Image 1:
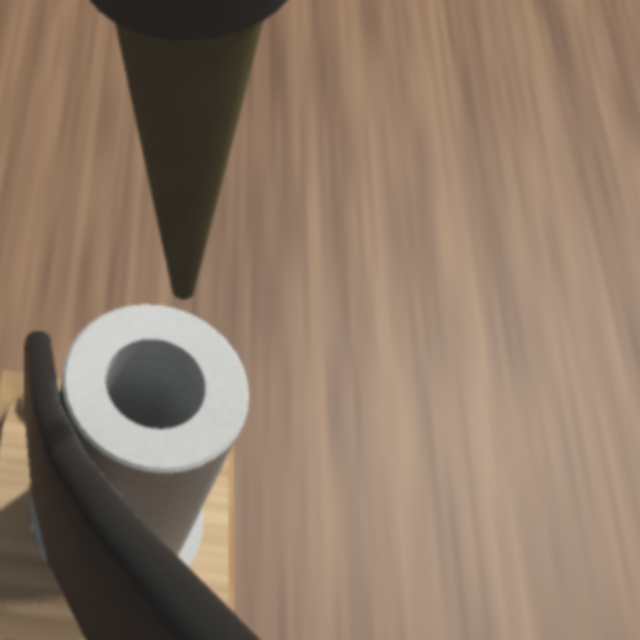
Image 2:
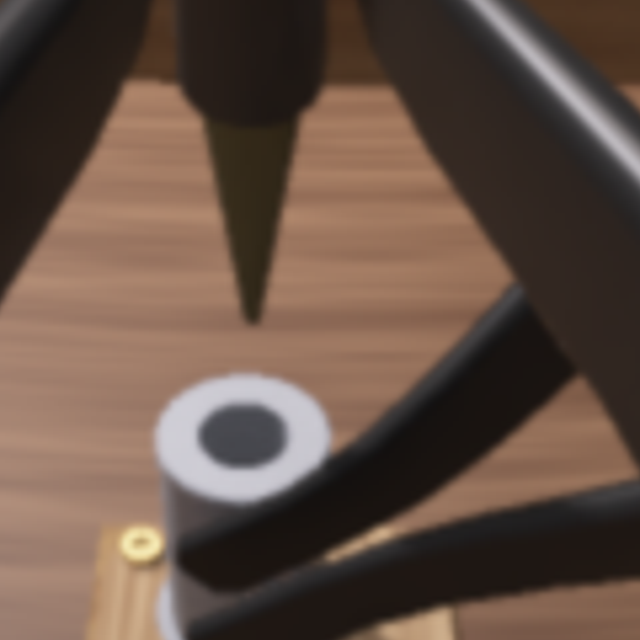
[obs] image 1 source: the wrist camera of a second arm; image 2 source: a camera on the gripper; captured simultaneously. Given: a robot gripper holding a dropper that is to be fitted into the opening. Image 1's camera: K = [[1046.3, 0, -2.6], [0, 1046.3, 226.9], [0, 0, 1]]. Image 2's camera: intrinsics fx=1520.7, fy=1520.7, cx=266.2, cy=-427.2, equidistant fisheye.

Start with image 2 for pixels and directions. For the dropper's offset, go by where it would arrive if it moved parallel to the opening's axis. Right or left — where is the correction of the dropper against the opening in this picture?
Left
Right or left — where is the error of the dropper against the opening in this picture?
Right
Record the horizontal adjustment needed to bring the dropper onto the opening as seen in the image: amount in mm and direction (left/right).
1.4 mm left
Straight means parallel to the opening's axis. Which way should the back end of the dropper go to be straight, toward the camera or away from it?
Away from the camera, by 9°.
